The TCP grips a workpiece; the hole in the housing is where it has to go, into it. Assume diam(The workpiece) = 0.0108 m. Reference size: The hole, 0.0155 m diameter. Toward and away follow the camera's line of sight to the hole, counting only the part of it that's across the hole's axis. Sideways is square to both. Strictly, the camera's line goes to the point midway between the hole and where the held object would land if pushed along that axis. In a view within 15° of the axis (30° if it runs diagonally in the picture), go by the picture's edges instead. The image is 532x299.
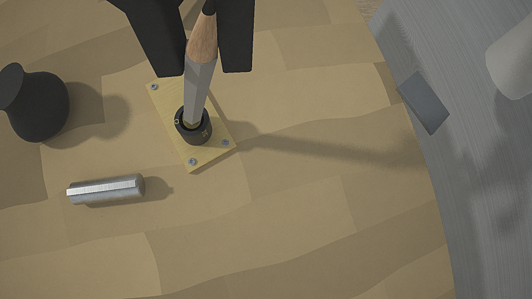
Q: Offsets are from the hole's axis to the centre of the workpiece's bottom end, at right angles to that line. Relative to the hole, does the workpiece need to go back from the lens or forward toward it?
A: Back from the lens, 2 mm.

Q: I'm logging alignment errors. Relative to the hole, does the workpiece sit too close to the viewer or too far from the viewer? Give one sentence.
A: It sits too close to the viewer.

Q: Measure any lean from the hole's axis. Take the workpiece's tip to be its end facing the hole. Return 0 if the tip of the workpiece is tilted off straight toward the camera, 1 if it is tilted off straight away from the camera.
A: 1

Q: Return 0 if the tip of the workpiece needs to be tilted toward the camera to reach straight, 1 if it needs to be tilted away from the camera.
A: 0

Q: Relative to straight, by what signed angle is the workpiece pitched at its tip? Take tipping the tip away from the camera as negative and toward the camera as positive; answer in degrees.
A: -9°

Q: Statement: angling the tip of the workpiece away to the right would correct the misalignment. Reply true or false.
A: true
